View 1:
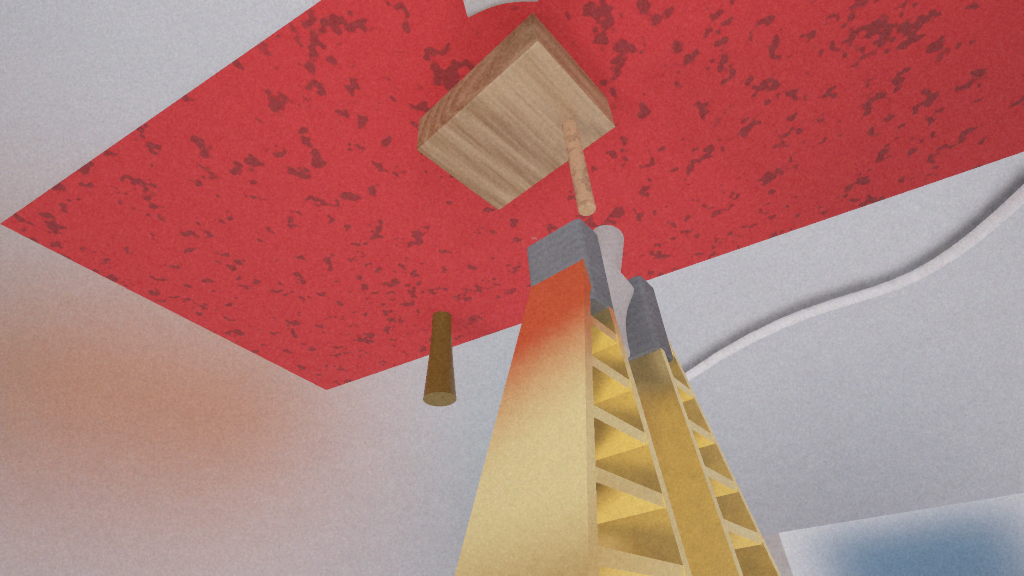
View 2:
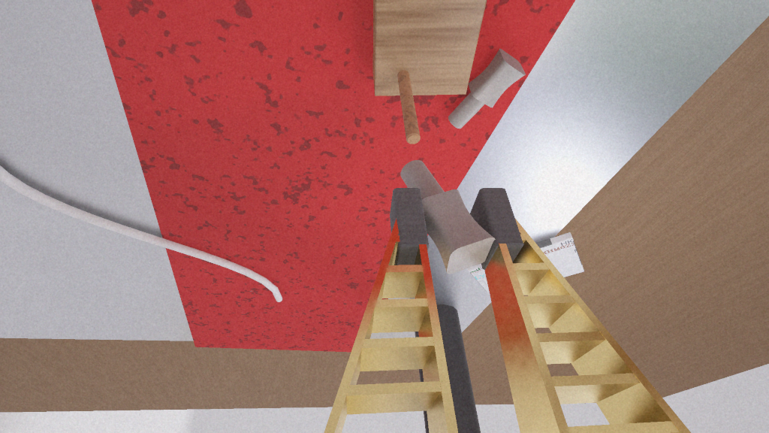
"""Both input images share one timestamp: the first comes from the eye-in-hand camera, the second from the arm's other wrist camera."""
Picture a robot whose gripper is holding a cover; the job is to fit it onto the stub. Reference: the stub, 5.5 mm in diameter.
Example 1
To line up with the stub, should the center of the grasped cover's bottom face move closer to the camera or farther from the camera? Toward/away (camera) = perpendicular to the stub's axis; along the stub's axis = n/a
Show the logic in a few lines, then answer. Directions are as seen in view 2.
View 2: leading end at (412, 170), stub at (413, 139)
View 1: leading end at (606, 238), stub at (587, 210)
Let g be the gap along the axis, d the offset away from view 2's camera, and s the offset to the right in view 2
s ≈ -2.2 mm
In view 2 it looks 11.1 mm out along the axis: 0.67 g + 0.74 d + 0.01 s = 11.1
In view 1 it looks 9.1 mm out along the axis: 0.71 g - 0.43 d - 0.55 s = 9.1
Solving: g = 13.1 mm, d = 3.2 mm
Answer: closer

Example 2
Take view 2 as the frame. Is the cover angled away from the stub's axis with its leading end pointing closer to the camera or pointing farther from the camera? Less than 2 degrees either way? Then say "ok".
ok

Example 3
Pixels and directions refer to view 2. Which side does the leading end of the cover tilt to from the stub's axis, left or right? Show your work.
Leading end at (412, 170)
30 mm back along its center line: (450, 226)
If it were straight, that would be at (421, 235)
The difference has a component of 29.9 px right
At about 3.06 px/mm, that's 29.9 / 3.06 = 9.8 mm
Its tail end leans asin(9.8 / 30) = 19° that way, so its leading end points left
Answer: left

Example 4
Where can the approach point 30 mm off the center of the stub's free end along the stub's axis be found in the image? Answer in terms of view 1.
(603, 287)

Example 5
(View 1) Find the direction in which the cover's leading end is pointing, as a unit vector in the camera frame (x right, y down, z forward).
[0.22, -0.66, 0.72]

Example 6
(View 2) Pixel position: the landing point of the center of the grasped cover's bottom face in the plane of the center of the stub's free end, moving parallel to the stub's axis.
(408, 146)

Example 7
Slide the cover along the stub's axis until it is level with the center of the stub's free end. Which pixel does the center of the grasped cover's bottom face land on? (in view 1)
(599, 207)
